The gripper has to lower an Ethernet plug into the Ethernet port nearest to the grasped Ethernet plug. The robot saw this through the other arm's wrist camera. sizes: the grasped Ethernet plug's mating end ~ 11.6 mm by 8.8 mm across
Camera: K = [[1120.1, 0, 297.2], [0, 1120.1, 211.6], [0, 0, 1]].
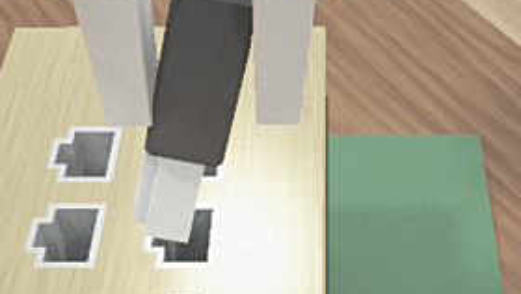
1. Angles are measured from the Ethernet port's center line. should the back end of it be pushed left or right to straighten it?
left
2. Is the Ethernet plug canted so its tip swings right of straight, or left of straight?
Left
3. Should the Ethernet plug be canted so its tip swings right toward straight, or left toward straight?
Right
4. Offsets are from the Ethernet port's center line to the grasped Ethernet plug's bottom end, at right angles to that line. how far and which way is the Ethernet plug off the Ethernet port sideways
3.0 mm left
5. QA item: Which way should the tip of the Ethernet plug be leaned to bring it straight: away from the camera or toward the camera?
The tip should be leaned 10° away from the camera.
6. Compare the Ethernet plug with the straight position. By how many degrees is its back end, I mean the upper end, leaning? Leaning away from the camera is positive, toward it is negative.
+10°
